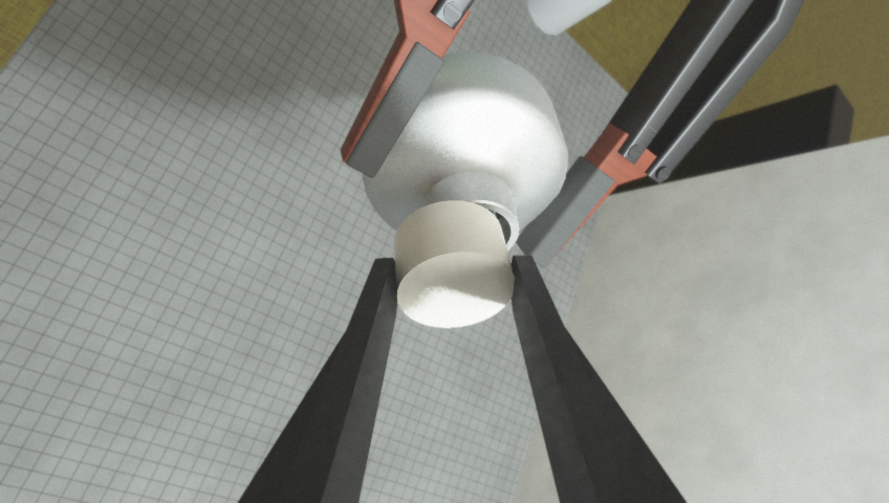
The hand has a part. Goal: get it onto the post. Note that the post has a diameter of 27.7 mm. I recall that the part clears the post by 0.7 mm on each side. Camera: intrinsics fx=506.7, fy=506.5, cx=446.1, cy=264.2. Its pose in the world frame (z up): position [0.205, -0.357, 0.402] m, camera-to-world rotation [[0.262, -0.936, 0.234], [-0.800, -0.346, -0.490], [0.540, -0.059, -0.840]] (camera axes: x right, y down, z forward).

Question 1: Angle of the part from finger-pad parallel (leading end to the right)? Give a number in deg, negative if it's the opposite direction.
-6
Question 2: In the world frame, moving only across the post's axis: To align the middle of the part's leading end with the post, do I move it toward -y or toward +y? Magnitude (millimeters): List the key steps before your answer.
Move to the right ≈ 7.3 mm, along [0.35, -0.74, 0.57]
Move away from the viewer ≈ 1.3 mm, along [-0.39, -0.67, -0.63]
y: 7.3 × -0.74 + 1.3 × -0.67 = -6.3 mm
Final answer: 6.3 mm -y
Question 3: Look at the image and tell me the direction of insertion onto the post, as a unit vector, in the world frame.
[0.85, 0.00, -0.52]
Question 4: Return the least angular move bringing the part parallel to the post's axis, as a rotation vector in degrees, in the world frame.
[-1, -3, -1]
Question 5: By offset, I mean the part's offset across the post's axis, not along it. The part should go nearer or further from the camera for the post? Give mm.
Further, 1.3 mm.
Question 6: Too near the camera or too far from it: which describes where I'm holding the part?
Too near the camera.
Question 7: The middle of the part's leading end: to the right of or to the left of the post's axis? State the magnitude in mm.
7.3 mm left
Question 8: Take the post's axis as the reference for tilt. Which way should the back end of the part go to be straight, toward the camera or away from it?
Away from the camera, by 2°.
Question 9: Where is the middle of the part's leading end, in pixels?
(448, 241)
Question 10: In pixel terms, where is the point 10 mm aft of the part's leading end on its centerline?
(452, 266)
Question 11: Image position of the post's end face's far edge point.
(475, 264)
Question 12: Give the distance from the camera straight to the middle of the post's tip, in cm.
15.0 cm
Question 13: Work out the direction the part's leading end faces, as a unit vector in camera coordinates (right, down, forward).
[-0.12, -0.74, 0.66]
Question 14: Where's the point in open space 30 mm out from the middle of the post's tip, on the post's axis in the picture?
(483, 320)
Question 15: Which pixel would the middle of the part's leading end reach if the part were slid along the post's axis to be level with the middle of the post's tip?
(447, 235)
